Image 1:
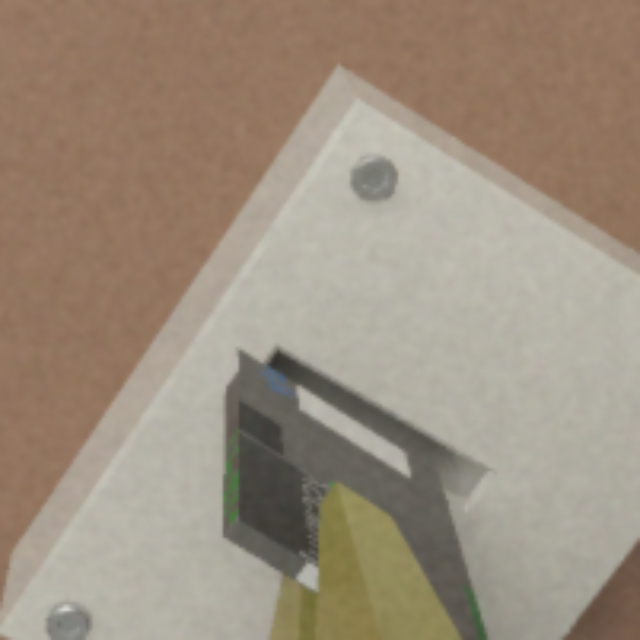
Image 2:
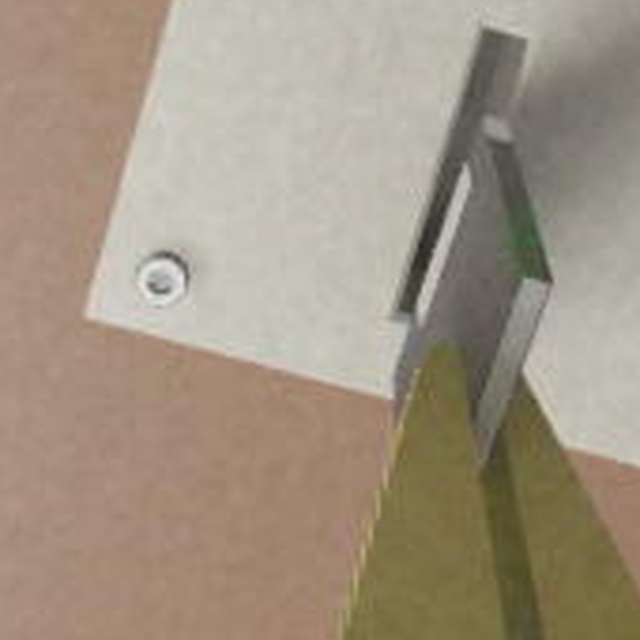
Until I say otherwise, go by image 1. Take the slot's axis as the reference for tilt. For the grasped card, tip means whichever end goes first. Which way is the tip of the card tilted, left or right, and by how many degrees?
Right, 2.2 degrees
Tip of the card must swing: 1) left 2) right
1
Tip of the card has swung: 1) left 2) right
2
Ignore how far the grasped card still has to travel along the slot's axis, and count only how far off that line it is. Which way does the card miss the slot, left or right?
left
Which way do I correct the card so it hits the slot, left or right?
right
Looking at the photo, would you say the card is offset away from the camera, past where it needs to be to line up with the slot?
No
